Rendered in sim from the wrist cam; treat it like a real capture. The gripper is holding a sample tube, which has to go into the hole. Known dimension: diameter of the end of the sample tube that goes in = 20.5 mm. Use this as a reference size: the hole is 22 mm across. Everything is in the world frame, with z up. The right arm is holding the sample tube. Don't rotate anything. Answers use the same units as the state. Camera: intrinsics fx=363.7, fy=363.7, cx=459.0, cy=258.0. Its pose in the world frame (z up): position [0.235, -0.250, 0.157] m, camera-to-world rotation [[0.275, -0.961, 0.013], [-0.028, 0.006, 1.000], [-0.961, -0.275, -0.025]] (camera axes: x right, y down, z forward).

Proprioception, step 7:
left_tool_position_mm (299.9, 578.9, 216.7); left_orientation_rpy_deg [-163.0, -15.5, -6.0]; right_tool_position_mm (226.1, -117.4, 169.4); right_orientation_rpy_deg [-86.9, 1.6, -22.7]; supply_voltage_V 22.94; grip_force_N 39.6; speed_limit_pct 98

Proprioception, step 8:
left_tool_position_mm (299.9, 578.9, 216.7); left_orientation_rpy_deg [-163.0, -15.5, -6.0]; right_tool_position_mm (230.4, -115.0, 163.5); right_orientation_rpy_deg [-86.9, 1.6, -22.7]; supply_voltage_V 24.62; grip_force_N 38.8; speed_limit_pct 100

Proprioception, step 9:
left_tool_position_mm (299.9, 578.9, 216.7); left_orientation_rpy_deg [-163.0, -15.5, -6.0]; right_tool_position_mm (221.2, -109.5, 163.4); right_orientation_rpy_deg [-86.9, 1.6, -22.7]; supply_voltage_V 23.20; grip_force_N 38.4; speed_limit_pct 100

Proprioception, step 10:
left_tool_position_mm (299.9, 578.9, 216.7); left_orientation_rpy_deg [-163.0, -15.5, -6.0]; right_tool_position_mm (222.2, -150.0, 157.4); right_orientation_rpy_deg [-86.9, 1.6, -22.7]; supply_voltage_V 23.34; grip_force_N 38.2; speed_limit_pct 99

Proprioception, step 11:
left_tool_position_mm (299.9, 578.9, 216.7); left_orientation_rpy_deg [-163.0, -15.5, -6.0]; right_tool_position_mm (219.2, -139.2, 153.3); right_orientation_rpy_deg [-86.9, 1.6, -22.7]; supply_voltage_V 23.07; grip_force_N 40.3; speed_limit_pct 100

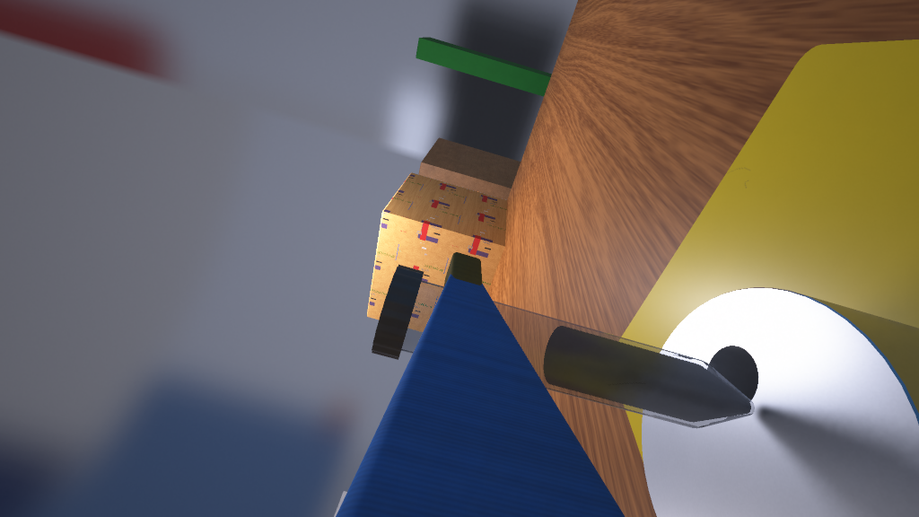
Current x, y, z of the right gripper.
(219.2, -139.2, 153.3)
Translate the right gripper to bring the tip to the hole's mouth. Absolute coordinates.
(225.6, -127.3, 150.9)
